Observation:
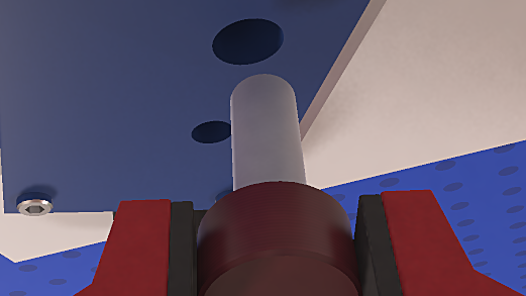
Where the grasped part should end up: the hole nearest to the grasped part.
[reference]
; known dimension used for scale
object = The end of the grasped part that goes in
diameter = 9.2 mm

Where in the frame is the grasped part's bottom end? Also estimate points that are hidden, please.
[262, 99]
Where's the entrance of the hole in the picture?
[248, 42]
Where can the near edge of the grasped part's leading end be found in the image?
[259, 75]
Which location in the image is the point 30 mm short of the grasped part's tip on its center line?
[275, 256]
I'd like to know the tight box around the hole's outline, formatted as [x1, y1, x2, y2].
[212, 18, 283, 64]
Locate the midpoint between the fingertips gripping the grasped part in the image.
[274, 245]
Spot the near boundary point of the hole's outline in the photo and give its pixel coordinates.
[243, 19]
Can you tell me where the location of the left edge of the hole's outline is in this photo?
[212, 49]
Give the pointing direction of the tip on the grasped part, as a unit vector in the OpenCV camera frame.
[-0.02, -0.74, 0.67]
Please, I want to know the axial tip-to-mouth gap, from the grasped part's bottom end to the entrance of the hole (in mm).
7.2 mm
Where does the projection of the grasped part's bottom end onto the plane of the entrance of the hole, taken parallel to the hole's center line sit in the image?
[255, 57]
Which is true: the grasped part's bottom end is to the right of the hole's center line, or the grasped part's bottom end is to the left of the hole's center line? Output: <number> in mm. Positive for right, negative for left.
+0.6
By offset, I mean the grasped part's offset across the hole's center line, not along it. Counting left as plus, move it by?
0.6 mm
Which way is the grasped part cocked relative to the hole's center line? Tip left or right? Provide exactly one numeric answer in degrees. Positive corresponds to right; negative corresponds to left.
+3
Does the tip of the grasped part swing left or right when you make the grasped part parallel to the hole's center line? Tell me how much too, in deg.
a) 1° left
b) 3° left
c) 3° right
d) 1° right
b
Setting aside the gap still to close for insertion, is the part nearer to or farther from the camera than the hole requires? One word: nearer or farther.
farther
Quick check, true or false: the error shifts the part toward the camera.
False
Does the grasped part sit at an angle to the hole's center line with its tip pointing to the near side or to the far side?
far side
